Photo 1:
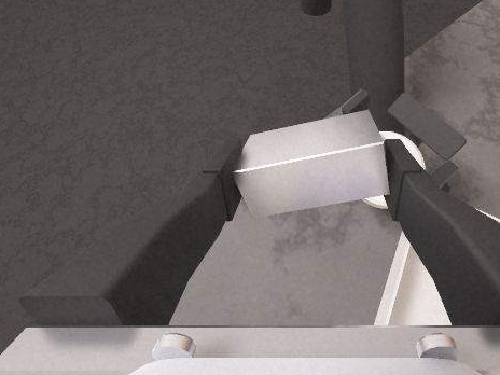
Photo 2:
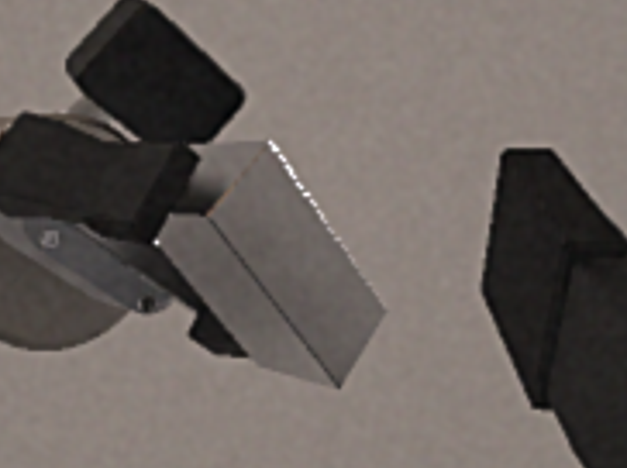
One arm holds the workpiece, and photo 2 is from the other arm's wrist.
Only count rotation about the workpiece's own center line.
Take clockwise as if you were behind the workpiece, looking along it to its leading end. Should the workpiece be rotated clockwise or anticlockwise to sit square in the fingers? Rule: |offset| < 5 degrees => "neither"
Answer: clockwise
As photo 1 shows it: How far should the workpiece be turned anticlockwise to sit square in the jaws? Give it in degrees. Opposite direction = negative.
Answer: -13
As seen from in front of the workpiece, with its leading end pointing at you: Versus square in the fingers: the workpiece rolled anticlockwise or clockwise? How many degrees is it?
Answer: clockwise, 13 degrees
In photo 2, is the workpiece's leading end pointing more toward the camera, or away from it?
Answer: toward
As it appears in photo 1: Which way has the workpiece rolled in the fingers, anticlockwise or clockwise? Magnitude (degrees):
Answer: anticlockwise, 13 degrees
